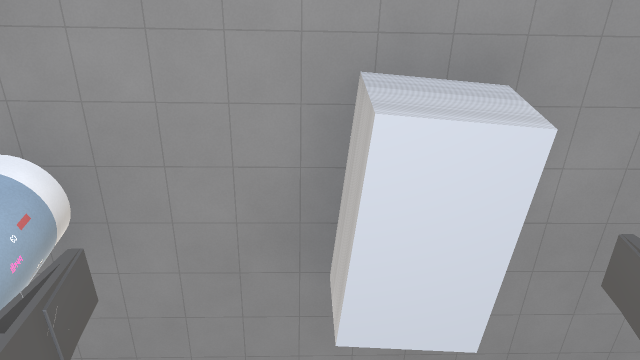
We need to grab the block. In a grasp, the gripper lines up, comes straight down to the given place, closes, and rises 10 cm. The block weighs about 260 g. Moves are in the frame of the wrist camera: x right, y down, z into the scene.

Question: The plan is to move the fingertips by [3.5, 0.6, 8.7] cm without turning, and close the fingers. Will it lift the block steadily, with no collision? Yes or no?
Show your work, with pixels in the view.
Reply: Open fingertips: [287, 247] and [570, 239]
Their height above the table: 4.2 cm
Way in: clear.
The fingers overlap it by 0.3 cm from their tips.
Width at the pads: 6.3 cm
Once gripped, the pads press on it about 5° from head-on.
Weight: about 260 g
Center of mass: [420, 217], 0.1 cm horizontally from the middle of where it's gripped
The pads can hold that.
Answer: Yes
